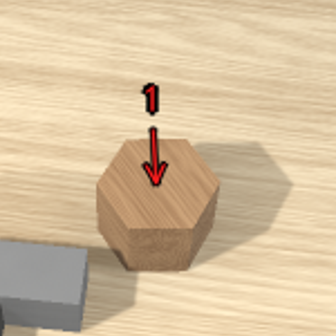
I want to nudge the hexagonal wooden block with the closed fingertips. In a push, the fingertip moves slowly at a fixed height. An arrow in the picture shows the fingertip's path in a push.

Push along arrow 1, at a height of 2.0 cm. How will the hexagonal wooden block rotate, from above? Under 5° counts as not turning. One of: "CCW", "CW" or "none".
none

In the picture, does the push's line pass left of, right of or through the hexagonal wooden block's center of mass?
Through it
